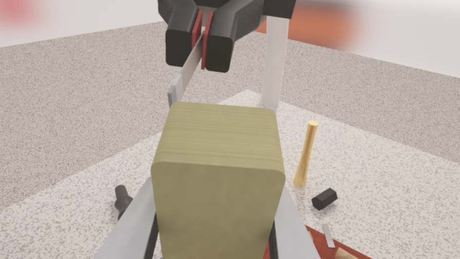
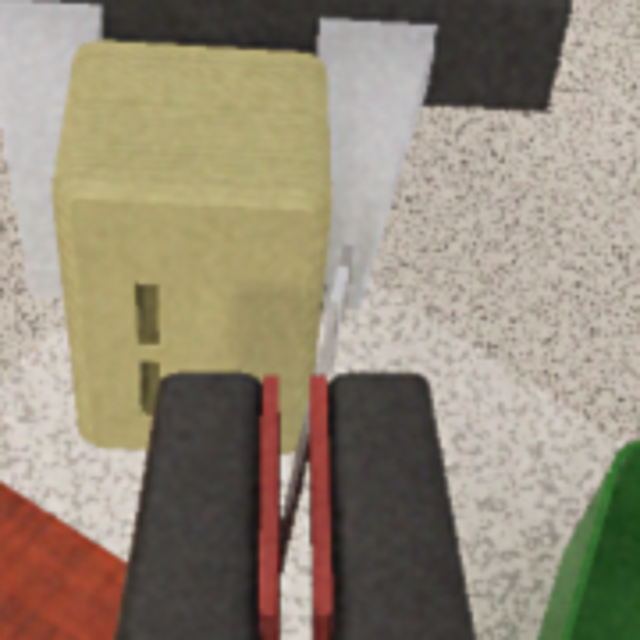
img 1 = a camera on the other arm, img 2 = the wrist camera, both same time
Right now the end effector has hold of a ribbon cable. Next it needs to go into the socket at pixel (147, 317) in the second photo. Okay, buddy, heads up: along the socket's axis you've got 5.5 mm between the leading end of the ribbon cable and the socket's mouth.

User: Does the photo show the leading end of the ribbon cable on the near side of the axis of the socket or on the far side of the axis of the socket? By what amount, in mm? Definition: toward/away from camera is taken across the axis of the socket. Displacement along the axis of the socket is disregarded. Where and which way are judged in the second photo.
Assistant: Near side, 12.4 mm
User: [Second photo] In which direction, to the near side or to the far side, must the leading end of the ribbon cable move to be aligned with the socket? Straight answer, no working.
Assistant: Far side
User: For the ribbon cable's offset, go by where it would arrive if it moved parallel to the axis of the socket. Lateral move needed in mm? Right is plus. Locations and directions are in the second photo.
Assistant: -21.5 mm
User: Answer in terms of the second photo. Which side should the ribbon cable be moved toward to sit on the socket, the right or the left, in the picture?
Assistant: left
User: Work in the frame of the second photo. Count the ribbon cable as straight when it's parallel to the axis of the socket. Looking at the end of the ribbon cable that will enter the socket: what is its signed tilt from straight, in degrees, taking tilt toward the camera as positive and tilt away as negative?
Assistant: -8°
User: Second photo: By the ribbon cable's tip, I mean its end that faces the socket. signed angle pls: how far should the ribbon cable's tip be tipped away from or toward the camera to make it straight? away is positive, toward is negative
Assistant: -8°
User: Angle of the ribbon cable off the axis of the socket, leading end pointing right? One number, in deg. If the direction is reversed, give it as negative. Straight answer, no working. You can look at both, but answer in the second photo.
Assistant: +10
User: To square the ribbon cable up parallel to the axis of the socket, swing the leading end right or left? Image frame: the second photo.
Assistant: Left
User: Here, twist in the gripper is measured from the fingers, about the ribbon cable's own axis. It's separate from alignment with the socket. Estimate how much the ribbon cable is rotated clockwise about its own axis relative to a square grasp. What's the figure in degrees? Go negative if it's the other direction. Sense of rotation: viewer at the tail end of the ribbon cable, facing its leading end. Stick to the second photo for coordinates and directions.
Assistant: +5
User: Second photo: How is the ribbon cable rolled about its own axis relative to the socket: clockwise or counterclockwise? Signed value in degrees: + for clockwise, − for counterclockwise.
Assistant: +1
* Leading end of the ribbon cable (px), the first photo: (170,104)
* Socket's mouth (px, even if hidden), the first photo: (236,151)
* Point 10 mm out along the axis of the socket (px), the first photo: (236,131)
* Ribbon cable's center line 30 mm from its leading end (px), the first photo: (198,52)
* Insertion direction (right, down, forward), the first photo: [-0.03, 0.63, -0.77]
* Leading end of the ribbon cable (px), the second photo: (344,278)
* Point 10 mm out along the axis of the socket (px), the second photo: (141,381)
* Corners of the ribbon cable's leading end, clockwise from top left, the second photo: (343,244), (354,246), (345,310), (334,308)
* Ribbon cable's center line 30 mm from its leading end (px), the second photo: (299,469)
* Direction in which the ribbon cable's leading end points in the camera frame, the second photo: [0.13, -0.68, 0.72]
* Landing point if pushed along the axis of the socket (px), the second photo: (343,243)
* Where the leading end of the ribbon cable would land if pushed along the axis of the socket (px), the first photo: (167,114)
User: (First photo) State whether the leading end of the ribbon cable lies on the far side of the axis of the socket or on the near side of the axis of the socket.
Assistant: Near side
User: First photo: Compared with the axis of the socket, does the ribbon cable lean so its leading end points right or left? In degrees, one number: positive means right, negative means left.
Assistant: -9
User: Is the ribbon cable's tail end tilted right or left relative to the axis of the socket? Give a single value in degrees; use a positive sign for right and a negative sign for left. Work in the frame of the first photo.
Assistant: +9
